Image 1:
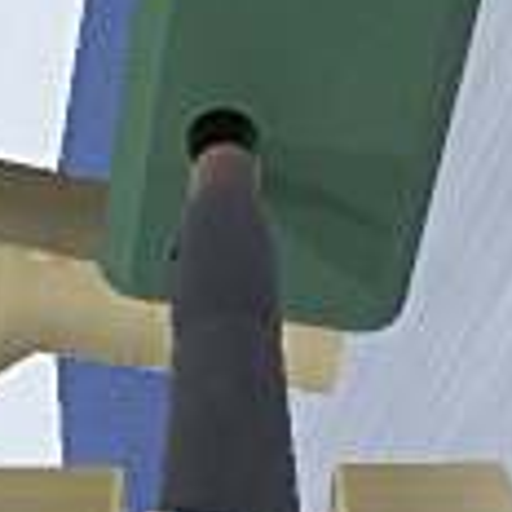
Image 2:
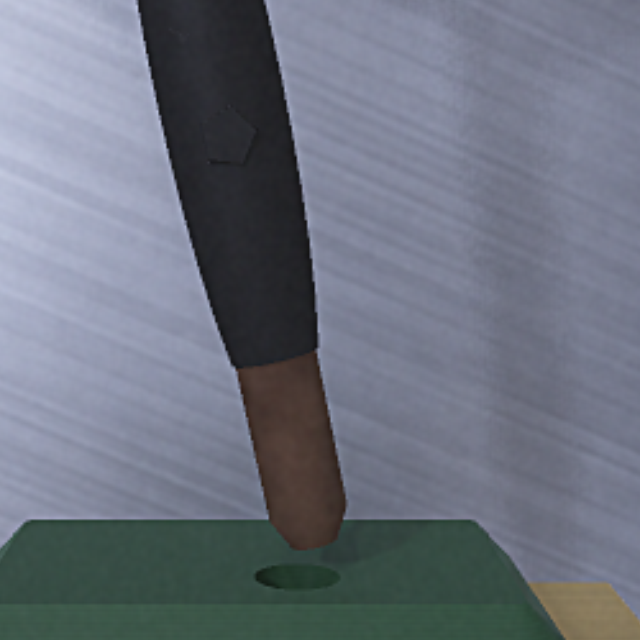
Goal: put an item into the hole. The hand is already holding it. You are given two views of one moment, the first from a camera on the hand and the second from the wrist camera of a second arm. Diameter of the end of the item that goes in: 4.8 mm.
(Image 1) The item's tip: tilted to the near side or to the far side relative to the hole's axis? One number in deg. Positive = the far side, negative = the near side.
+12
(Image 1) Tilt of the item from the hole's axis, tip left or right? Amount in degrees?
1° left
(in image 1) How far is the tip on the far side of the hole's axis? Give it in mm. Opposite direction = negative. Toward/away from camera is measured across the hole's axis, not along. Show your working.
Image 1: tip at x=225, y=170, hole at x=223, y=142
Image 2: tip at x=314, y=541, hole at x=297, y=576
Let g be the gap along the axis, d the offset away from image 1's camera, and s the offset to the right in image 1
s ≈ 0.3 mm
In image 1 it looks 1.9 mm out along the axis: 0.47 g + 0.88 d = 1.9
In image 2 it looks 2.1 mm out along the axis: 0.95 g + 0.04 d + 0.3 s = 2.1
Solving: g = 2.1 mm, d = 1.1 mm
Final answer: +1.1
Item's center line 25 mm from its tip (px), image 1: x=226, y=288
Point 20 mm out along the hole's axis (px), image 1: x=210, y=291
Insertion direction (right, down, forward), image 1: [0.06, -0.63, 0.78]
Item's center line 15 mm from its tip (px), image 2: x=261, y=292
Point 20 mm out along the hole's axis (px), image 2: x=302, y=231
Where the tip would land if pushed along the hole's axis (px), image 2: x=313, y=574
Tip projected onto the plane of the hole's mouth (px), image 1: x=226, y=155
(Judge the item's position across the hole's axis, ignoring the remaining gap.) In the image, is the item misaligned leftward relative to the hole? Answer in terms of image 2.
No
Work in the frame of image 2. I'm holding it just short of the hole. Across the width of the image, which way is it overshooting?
To the right.
